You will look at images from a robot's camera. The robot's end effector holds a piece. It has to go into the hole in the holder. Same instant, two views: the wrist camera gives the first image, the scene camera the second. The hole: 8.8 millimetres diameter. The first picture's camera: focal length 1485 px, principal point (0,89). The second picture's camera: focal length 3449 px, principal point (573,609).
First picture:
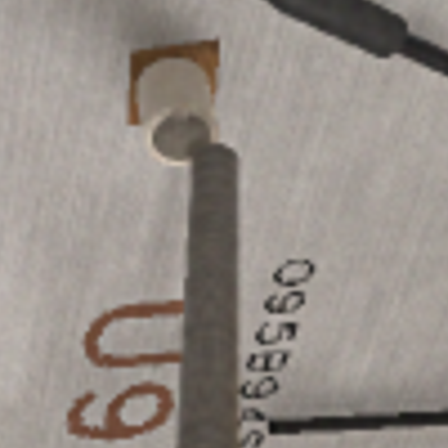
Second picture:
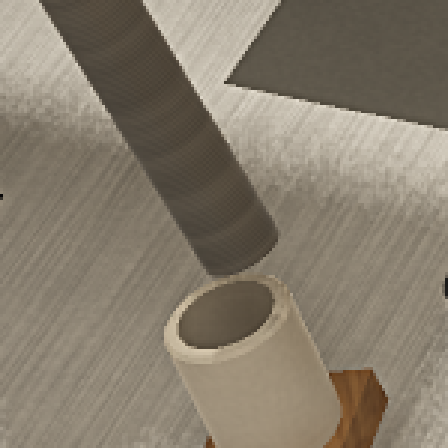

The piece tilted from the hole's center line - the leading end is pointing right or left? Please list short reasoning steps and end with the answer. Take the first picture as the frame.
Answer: Leading end at (215,163)
50 mm back along its center line: (208,395)
If it were straight, that would be at (267,413)
The difference has a component of 54.4 px left
At about 8.52 px/mm, that's 54.4 / 8.52 = 6.4 mm
Its back end leans asin(6.4 / 50) = 7° that way, so its leading end points right
Answer: Right
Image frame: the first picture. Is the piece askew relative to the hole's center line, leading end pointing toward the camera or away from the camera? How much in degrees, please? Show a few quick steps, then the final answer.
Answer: If it were straight, the piece would be seen about 37° from end-on
It's seen about 33° from end-on
Its back end leans 37 - 33 = 4° toward the camera, so its leading end points away from the camera
Answer: Away, 4°
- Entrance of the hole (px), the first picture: (181,137)
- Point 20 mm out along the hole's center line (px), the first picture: (196,220)
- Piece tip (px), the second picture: (241,249)
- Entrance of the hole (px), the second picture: (225,314)
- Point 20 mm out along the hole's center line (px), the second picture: (137,132)
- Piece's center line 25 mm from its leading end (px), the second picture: (94,7)
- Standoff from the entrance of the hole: 6.9 mm
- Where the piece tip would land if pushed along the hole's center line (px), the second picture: (270,310)
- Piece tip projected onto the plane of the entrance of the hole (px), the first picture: (209,136)
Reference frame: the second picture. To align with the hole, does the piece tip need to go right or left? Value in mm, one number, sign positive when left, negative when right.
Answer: 3.6
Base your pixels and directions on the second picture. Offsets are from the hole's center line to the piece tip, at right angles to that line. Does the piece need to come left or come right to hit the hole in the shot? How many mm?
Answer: Left, 3.6 mm
